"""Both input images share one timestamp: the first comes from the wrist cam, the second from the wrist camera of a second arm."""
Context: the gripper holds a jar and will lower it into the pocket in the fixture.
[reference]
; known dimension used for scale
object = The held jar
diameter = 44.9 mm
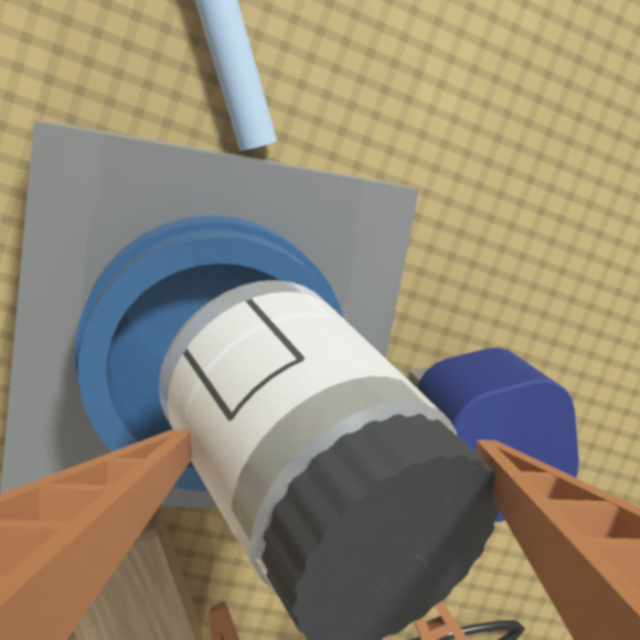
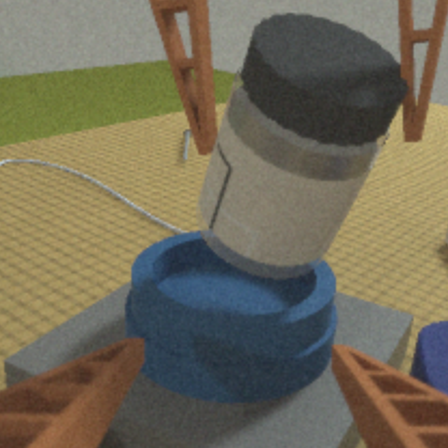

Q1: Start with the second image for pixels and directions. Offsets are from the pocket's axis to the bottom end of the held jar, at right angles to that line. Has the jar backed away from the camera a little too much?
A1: Yes

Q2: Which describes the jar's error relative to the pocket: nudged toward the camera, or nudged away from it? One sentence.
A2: It's nudged away from the camera.

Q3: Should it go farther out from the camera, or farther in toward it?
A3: Farther in toward the camera, 4.0 mm.

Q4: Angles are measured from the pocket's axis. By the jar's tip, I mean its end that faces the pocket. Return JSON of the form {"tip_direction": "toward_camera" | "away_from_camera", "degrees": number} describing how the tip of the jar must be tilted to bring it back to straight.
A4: {"tip_direction": "toward_camera", "degrees": 20}

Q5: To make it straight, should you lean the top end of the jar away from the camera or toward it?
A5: away

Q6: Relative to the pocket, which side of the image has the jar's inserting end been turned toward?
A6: Left

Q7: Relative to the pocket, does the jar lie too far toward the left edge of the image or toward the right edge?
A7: It lies too far toward the right edge.

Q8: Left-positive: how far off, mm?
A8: -7.6 mm
